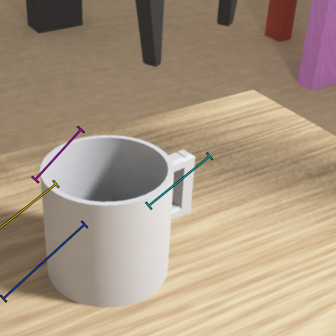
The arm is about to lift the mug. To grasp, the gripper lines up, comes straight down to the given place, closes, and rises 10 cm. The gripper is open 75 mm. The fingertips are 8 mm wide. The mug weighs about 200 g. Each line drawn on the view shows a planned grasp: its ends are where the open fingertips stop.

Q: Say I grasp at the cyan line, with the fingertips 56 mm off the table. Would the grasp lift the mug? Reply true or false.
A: true
